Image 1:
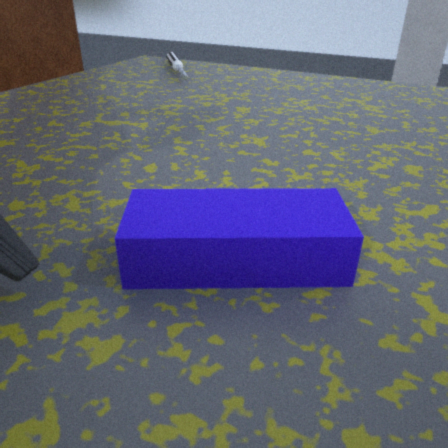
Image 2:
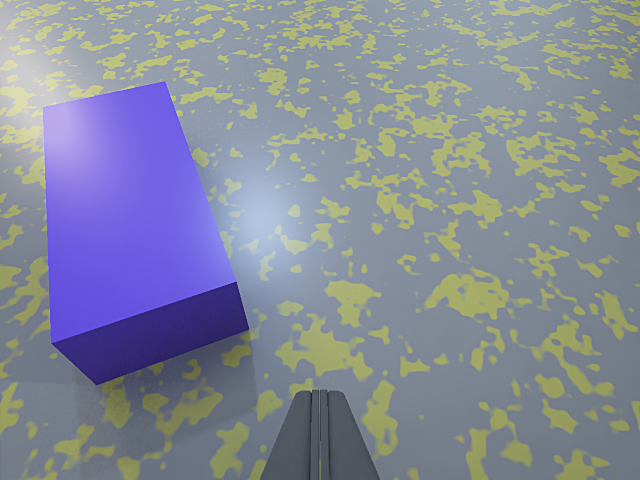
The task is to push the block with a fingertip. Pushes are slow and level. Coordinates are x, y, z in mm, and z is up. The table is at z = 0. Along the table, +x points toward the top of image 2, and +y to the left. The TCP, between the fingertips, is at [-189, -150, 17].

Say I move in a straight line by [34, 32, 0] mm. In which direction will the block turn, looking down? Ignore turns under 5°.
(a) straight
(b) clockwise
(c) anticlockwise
a

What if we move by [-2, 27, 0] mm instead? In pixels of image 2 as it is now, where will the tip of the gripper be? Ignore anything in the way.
[201, 408]

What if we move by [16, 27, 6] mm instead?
[209, 323]

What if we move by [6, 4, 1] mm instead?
[301, 373]
